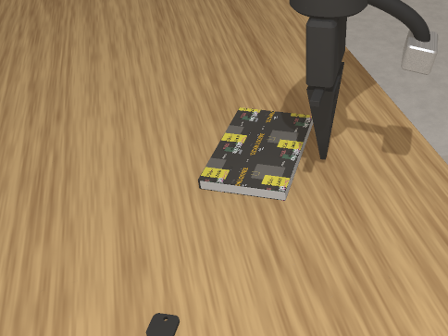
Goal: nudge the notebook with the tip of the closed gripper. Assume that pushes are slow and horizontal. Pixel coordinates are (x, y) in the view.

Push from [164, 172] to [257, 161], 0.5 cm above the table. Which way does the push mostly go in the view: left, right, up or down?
right

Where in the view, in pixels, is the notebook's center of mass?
[260, 149]

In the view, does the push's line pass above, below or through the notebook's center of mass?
Below it

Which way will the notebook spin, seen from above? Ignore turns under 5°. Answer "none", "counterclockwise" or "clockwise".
counterclockwise
